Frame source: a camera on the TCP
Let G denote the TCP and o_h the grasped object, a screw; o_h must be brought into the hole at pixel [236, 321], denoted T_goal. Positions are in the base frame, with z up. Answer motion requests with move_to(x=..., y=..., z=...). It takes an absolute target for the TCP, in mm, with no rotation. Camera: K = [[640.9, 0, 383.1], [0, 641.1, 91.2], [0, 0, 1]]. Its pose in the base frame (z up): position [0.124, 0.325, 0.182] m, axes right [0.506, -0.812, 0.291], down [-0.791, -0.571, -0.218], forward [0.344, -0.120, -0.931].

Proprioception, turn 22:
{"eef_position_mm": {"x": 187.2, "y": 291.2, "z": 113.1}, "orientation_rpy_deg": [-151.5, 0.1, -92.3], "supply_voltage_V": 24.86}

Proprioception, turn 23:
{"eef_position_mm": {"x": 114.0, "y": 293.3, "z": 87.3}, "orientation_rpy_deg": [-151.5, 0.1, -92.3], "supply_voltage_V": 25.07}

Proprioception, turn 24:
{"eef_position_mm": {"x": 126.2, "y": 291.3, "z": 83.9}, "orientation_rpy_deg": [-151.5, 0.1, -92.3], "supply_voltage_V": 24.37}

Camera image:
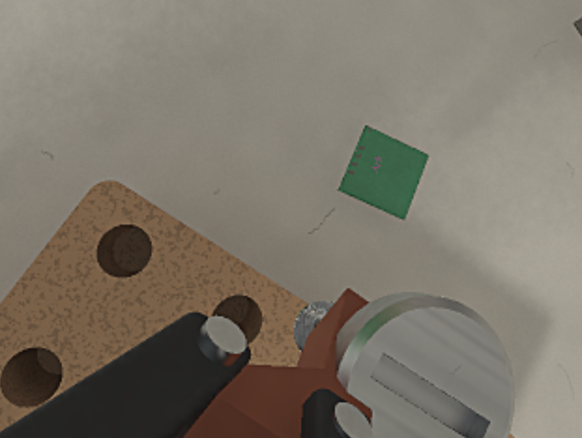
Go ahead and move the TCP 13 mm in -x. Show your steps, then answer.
Now at {"x": 126.2, "y": 291.3, "z": 83.9}
Move by {"x": -13.0, "y": 0.0, "z": 0.0}
x: 126.2 - 13.0 = 113.2
y: 291.3 + 0.0 = 291.3
z: 83.9 + 0.0 = 83.9
Answer: move_to(x=113.2, y=291.3, z=83.9)
